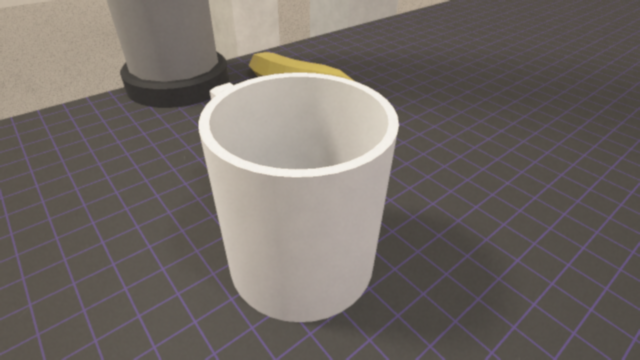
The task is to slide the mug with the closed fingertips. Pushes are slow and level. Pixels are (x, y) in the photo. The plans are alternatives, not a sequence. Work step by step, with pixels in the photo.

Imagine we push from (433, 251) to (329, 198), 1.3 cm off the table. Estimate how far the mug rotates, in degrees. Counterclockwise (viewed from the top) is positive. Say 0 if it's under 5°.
Center of mass: (293, 199)
Looking along the push, its line passes 3.2 cm right of the center of mass.
Pushing on the right turns it counterclockwise.
Answer: 34

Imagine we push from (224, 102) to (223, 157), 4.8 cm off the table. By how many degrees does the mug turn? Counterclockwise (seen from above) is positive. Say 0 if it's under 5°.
Center of mass: (293, 199)
Looking along the push, its line passes 3.0 cm right of the center of mass.
Pushing on the right turns it counterclockwise.
Answer: 18

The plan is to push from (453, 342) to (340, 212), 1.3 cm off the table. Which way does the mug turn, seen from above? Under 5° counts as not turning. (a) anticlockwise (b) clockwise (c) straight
Center of mass: (293, 199)
Looking along the push, its line passes 2.8 cm right of the center of mass.
Pushing on the right turns it counterclockwise.
Answer: a
